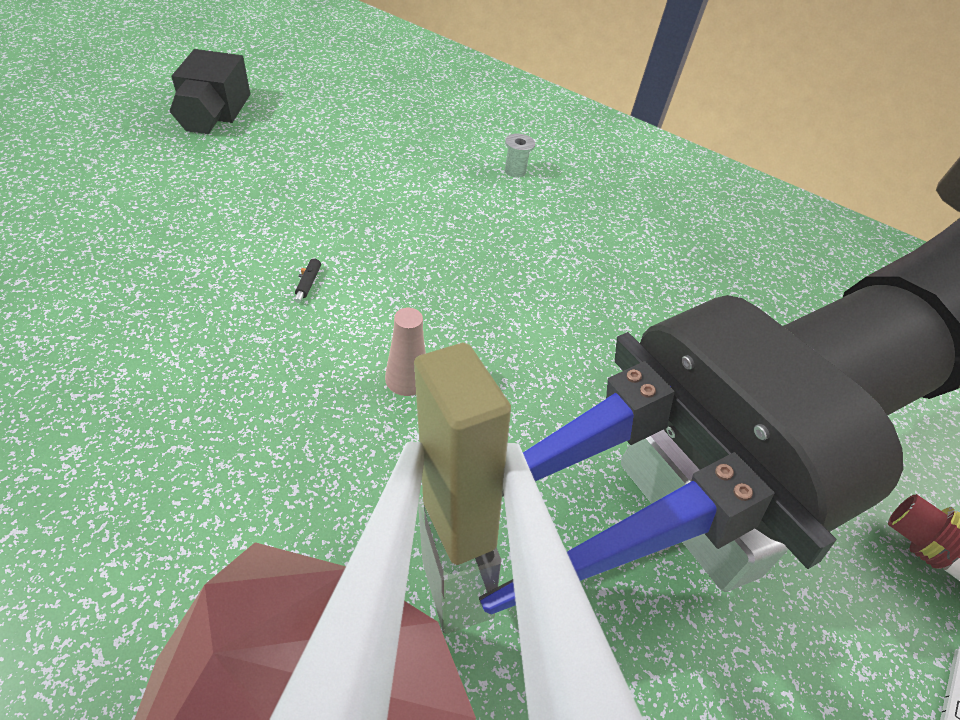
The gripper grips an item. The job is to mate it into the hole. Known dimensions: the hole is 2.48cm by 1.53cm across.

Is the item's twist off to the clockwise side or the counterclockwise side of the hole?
counterclockwise

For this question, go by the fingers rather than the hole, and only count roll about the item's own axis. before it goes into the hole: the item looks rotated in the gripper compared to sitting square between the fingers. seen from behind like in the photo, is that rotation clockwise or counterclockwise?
counterclockwise

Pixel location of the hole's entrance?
[458, 529]

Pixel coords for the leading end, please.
[459, 524]

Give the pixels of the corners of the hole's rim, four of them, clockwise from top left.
[421, 501], [469, 488], [497, 560], [445, 576]

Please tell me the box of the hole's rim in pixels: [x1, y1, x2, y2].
[421, 488, 497, 576]

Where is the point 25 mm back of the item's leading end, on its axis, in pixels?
[459, 474]

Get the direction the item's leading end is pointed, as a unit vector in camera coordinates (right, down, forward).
[-0.02, 0.71, 0.70]

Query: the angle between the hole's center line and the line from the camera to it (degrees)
30

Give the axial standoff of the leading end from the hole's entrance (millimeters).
2.8

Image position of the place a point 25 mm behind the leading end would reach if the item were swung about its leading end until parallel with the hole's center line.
[459, 474]

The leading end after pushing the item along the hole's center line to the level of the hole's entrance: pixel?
[459, 529]
